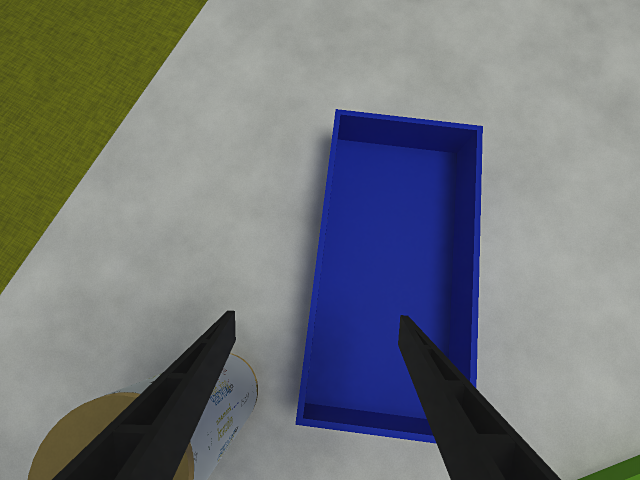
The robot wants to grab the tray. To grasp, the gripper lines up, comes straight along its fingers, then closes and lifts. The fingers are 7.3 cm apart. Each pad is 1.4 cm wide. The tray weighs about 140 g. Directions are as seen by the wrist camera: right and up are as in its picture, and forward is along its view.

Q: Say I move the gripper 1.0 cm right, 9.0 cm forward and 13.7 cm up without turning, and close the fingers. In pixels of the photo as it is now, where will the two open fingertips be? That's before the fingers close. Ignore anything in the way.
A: (280, 100) and (383, 103)

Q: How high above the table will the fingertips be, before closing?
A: 4.6 cm

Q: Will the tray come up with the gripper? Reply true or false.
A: false

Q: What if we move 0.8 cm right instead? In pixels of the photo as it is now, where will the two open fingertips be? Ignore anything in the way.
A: (252, 325) and (416, 330)

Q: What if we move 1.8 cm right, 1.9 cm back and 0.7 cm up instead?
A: (269, 320) and (456, 324)

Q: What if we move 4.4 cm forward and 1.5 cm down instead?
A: (254, 331) and (381, 335)
